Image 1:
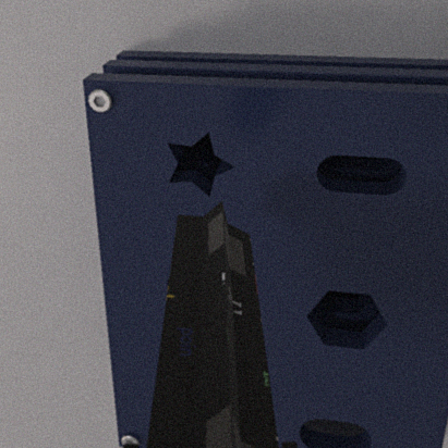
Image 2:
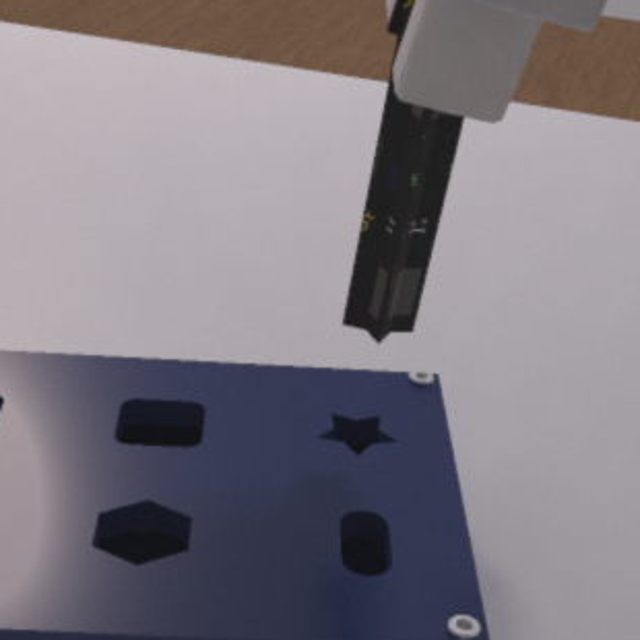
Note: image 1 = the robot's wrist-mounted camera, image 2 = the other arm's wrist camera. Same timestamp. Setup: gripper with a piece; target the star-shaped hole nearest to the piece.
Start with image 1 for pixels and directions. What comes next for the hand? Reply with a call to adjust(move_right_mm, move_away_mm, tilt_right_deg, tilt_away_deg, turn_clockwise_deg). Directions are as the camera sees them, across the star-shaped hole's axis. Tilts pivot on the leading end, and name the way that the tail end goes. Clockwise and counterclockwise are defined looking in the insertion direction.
adjust(-9.1, 4.2, -8, 7, 1)
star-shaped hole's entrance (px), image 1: (197, 164)
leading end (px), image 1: (210, 235)
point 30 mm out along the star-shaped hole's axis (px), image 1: (174, 218)
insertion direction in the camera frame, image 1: [0.18, -0.35, 0.92]
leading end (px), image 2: (377, 321)
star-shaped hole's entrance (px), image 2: (356, 432)
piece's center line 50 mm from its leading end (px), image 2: (418, 129)
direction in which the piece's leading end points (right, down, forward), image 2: [-0.13, 0.74, 0.66]
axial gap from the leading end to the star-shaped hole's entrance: 37.3 mm
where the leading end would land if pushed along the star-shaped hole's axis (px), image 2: (362, 454)
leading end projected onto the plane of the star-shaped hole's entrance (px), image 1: (232, 163)
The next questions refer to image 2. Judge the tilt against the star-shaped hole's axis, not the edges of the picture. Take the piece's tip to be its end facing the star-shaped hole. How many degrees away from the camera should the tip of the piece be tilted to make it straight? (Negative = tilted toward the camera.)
-9°
